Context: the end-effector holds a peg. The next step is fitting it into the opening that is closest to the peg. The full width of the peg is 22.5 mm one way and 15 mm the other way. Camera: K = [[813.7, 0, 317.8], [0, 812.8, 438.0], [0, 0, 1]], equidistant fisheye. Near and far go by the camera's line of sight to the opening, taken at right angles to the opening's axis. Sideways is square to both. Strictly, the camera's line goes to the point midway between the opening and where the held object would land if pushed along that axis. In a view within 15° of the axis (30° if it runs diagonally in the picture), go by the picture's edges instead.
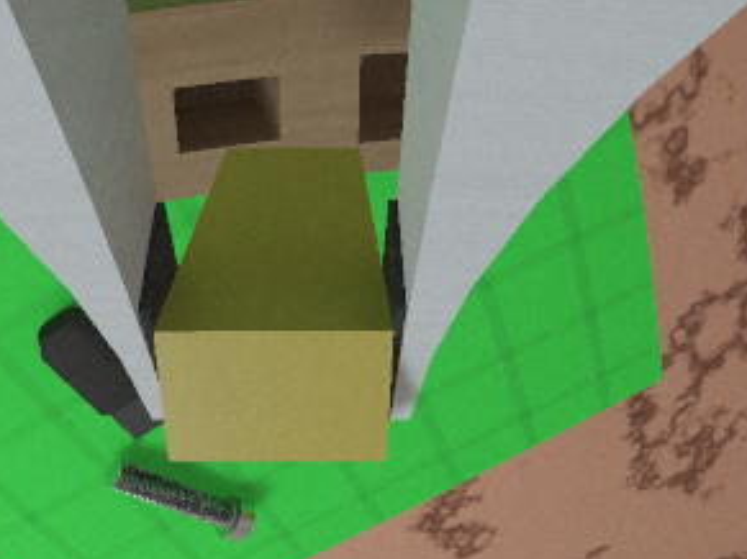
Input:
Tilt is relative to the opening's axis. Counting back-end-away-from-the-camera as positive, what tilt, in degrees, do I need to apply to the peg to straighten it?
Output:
15 degrees
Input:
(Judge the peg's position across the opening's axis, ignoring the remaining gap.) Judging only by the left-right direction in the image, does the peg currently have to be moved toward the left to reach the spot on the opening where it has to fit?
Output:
Yes
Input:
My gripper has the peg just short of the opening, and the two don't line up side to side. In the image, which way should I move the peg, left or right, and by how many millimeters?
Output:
Left, 4.1 mm
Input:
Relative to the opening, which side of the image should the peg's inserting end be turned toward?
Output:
Left
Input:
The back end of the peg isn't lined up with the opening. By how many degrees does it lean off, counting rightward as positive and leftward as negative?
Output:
-10°
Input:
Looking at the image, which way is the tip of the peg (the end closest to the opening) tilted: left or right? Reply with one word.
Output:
right
